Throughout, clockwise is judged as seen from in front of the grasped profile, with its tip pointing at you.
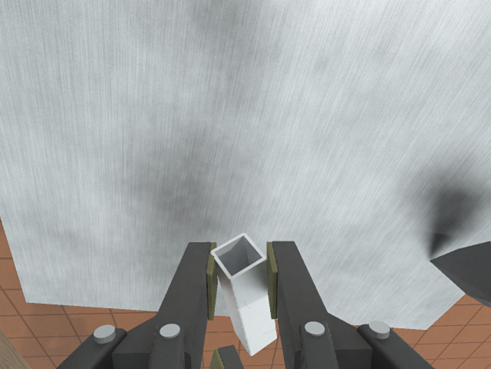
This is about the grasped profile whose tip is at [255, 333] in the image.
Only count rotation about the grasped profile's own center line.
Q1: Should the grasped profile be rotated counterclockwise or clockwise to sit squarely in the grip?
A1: Counterclockwise

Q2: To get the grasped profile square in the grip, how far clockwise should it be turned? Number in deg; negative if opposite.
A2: -31.1
